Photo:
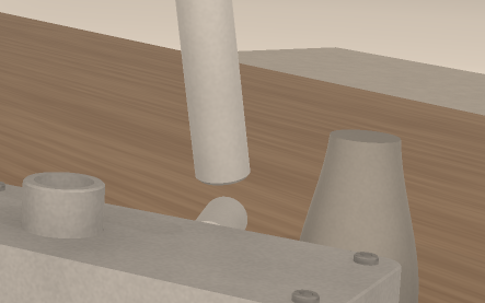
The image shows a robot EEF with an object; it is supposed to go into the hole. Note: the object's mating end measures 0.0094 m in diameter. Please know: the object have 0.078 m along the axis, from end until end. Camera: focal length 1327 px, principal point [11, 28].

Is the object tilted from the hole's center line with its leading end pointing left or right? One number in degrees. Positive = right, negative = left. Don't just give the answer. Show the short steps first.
Leading end at [223, 176]
20 mm back along its center line: [210, 65]
If it were straight, that would be at [229, 62]
The difference has a component of 19.6 px left
At about 5.94 px/mm, that's 19.6 / 5.94 = 3.3 mm
Its back end leans asin(3.3 / 20) = 9° that way, so its leading end points right
Answer: 9

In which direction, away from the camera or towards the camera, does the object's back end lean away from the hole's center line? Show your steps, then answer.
If it were straight, the object would be seen about 78° from end-on
It's seen about 70° from end-on
Its back end leans 78 - 70 = 8° towards the camera, so its leading end points away from the camera
Answer: Towards

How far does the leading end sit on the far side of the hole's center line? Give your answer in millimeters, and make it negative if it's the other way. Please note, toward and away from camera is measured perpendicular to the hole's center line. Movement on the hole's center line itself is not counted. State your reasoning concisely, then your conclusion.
Leading end at [223, 176], hole at [64, 180]
Gap along the axis ≈ 3.7 mm
Pushed straight in, it lands at [221, 198]
Its miss has a component of 7.2 px towards the camera
Scale that way ≈ 1.29 px/mm
Offset = 7.2 / 1.29 = 5.6 mm
Answer: -5.6
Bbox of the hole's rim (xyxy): [33, 173, 94, 187]
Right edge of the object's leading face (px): [246, 174]
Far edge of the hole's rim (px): [66, 174]
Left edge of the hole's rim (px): [33, 178]
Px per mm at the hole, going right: 5.6
